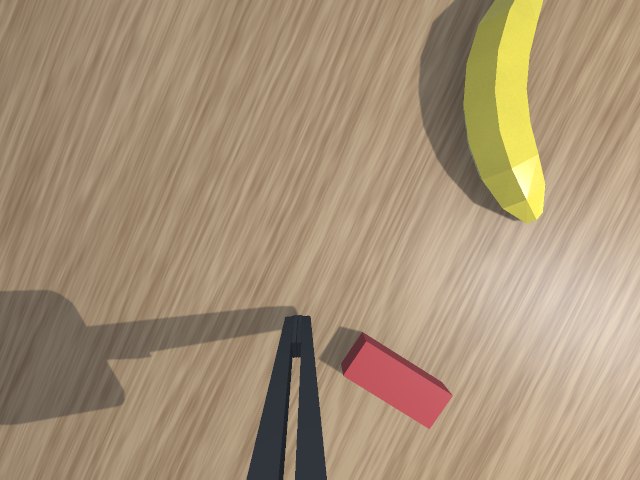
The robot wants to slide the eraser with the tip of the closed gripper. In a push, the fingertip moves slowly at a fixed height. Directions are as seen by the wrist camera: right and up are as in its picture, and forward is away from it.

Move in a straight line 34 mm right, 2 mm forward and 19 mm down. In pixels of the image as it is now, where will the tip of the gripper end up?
(364, 358)

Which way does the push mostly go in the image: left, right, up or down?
right

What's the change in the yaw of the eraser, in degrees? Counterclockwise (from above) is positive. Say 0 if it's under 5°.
0
